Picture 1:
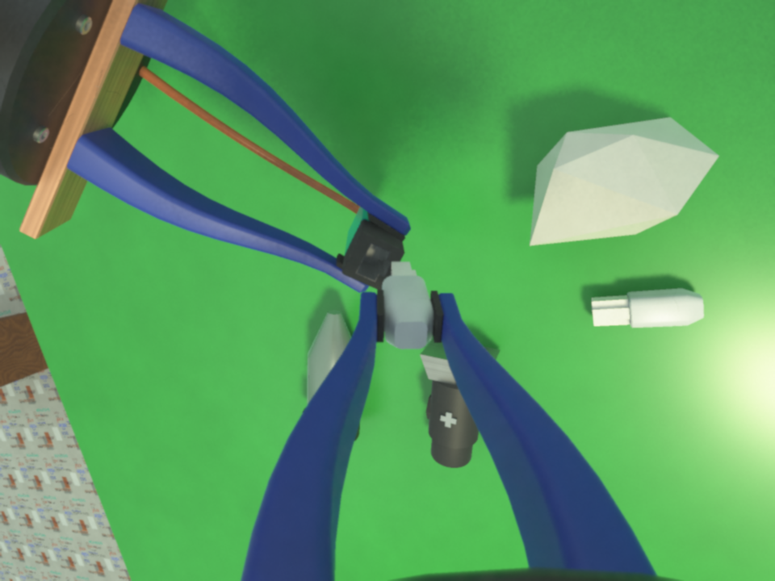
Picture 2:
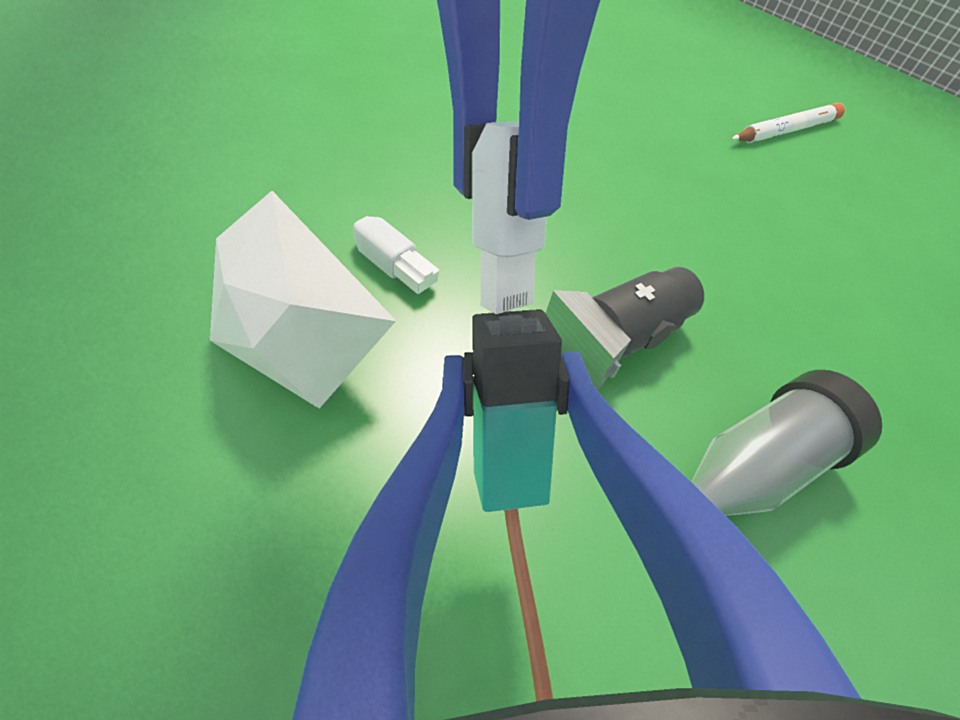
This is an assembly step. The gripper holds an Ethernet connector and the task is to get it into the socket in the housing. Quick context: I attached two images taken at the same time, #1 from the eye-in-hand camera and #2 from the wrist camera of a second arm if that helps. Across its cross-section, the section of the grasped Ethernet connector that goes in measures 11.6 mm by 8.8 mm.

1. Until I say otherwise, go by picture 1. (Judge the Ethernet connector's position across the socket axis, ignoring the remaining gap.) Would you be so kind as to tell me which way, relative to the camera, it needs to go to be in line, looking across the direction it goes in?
Toward the camera
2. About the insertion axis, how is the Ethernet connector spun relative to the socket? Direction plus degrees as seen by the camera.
CCW 26°
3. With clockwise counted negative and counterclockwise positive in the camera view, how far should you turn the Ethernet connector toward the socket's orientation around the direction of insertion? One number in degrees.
-26°
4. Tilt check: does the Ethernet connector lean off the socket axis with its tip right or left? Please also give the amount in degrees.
1° left
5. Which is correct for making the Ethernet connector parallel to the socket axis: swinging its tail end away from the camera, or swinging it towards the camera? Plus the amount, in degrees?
1° towards
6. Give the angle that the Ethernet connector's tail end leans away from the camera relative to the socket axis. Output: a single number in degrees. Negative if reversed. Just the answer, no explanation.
1
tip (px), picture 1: (400, 276)
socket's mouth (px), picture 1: (373, 262)
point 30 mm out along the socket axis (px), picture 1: (373, 297)
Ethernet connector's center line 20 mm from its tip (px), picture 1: (404, 300)
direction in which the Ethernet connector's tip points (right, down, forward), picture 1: [-0.05, -0.43, 0.90]
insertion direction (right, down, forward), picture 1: [-0.03, -0.41, 0.91]
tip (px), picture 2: (506, 305)
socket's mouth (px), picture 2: (515, 326)
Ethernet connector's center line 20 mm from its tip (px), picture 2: (509, 226)
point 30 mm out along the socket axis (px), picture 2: (519, 196)
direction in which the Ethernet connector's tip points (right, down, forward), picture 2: [-0.01, 0.88, 0.47]
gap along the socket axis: 0.3 mm
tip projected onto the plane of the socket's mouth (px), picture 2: (506, 306)
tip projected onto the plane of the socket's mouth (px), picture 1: (400, 275)
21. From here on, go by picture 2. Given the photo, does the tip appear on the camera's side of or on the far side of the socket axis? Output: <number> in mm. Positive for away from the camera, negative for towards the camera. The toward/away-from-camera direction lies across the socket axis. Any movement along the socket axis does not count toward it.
11.0
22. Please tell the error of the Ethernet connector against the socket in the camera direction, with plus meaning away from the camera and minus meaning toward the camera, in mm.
+11.0 mm
